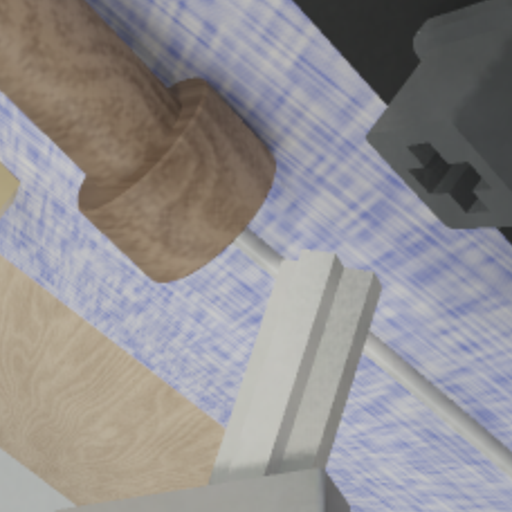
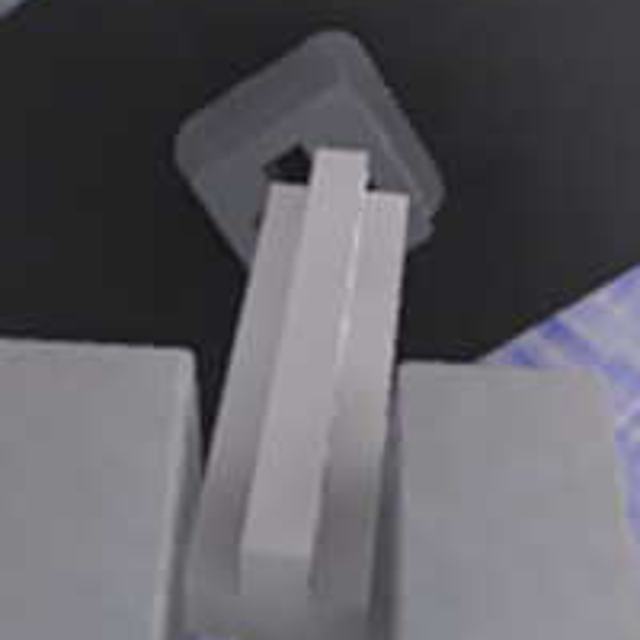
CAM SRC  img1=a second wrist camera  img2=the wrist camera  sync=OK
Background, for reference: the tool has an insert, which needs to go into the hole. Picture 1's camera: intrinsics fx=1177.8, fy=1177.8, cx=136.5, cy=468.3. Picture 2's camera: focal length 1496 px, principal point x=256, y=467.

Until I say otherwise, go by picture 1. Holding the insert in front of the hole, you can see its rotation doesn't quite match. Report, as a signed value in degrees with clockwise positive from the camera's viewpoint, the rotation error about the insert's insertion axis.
+36 degrees
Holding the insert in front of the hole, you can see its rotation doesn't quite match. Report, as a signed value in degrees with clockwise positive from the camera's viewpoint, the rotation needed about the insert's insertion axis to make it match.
-36 degrees
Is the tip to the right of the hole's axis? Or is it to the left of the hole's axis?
left
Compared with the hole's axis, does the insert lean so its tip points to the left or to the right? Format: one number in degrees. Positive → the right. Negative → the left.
-18
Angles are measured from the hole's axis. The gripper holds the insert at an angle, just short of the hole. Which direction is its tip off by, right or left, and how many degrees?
Left, 18 degrees
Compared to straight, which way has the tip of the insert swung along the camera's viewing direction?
Away from the camera
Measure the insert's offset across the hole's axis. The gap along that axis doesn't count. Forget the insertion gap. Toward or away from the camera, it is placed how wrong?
Too far away from the camera
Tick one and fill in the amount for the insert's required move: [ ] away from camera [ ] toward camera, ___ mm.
Toward camera, 0.6 mm
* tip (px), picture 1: x=332, y=272
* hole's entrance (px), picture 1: x=448, y=179
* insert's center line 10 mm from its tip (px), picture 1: x=300, y=371
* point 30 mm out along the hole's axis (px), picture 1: x=262, y=431
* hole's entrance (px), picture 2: x=313, y=206
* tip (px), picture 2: x=338, y=210
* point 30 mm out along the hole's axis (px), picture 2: x=327, y=339
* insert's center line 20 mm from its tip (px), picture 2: x=308, y=394
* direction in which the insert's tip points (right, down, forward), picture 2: [0.13, -0.66, 0.74]
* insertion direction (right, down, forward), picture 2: [0.01, -0.42, 0.91]
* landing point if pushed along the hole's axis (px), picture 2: x=331, y=163
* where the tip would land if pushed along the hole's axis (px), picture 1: x=416, y=159
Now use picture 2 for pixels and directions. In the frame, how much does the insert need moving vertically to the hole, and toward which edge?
3.3 mm, toward the bottom edge
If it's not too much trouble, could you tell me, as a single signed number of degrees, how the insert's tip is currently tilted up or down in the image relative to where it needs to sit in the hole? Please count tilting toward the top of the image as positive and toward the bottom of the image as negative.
+17°
